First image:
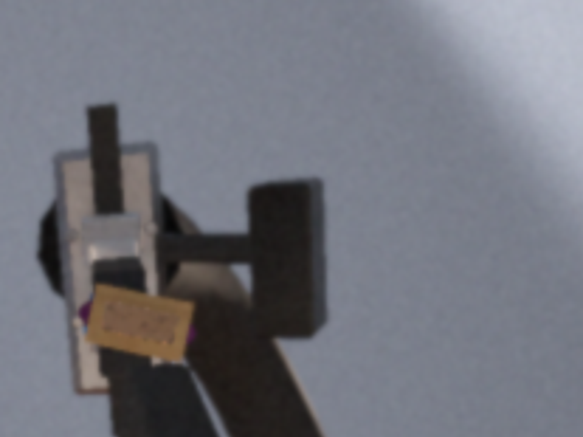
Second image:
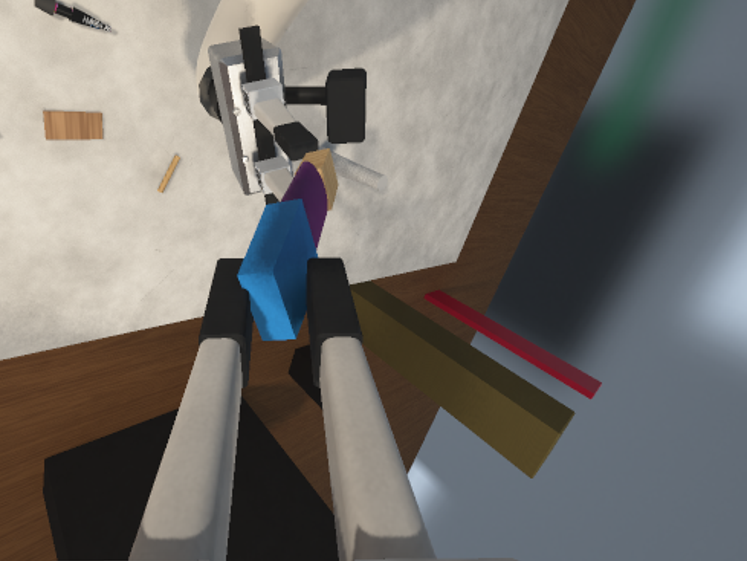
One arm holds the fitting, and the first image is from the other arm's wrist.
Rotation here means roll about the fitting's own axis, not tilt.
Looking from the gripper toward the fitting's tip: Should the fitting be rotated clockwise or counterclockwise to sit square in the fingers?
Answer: Clockwise

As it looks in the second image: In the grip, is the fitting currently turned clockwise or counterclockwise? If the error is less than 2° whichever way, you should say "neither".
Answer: Counterclockwise

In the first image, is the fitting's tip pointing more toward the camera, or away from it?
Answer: Toward

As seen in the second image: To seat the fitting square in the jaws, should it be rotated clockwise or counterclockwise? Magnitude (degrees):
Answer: 16° clockwise

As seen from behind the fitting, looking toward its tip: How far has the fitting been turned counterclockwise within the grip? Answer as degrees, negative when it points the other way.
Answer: 16
